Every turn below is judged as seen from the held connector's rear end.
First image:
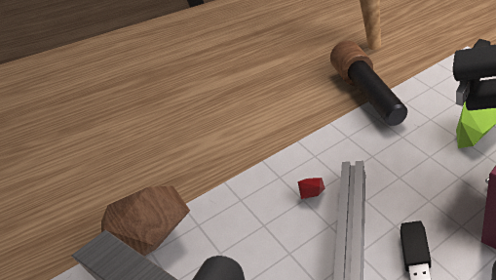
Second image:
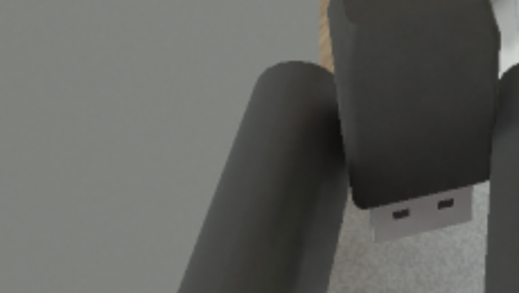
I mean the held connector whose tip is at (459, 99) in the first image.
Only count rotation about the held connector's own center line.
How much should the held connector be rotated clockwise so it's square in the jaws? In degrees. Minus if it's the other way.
16
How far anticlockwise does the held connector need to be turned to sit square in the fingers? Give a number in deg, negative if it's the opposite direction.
-16
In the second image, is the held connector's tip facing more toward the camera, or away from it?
Away
